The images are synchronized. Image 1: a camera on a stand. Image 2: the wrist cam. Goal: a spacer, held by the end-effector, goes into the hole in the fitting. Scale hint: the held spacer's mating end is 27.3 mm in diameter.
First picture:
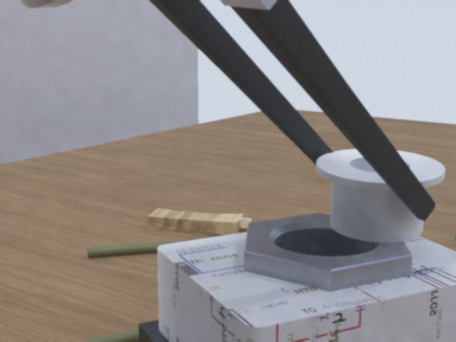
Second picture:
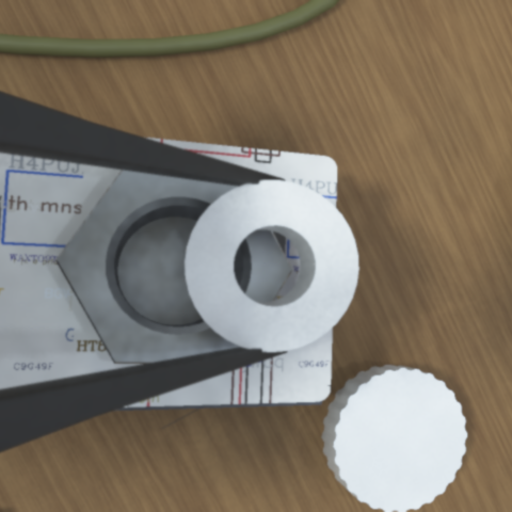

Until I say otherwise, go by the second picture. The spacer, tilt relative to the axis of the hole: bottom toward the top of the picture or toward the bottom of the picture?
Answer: Up

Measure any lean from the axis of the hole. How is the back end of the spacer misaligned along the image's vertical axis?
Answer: Tilted down
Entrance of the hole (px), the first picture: (324,237)
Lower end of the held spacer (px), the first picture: (375,225)
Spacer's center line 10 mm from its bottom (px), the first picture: (377,193)
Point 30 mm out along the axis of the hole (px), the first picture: (327,134)
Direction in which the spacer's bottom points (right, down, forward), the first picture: [0.00, 0.96, 0.28]
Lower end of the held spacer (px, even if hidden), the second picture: (264,266)
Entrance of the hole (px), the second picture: (181,265)
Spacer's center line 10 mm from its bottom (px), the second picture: (269,265)
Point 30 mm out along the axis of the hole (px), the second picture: (188,256)
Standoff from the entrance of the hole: 1.0 mm
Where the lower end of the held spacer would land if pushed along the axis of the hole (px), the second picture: (263,266)
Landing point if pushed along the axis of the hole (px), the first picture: (375,228)

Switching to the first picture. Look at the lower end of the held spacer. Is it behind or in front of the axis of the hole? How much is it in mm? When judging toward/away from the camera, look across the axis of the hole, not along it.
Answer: Behind, 11.6 mm

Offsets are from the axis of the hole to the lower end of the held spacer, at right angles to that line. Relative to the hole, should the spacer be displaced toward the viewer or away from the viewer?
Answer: Toward the viewer
